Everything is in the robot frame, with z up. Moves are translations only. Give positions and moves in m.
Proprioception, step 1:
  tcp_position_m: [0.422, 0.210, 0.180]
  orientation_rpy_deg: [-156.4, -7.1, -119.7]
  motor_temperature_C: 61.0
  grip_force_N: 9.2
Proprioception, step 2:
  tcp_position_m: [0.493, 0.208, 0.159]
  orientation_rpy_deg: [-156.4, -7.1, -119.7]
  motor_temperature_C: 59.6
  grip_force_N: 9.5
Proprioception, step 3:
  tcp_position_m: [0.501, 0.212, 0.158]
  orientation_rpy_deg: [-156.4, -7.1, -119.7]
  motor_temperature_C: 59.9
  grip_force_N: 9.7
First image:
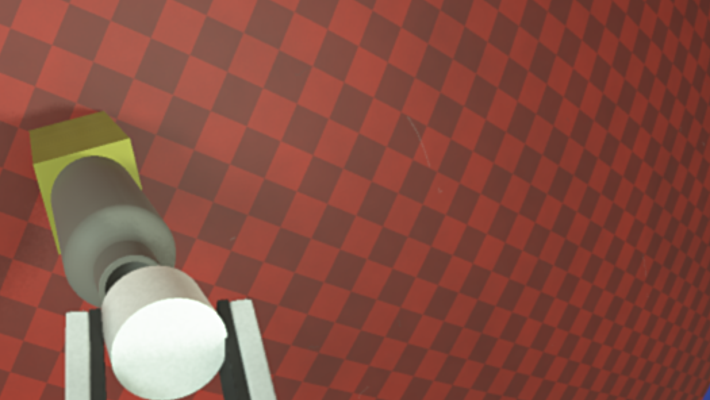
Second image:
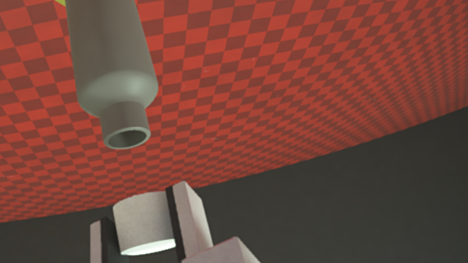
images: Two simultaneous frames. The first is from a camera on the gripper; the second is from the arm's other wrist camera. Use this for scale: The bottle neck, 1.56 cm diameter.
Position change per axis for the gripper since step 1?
[0.079, 0.002, -0.022]
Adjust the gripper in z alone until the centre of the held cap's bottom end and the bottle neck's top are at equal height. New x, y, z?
[0.501, 0.212, 0.137]
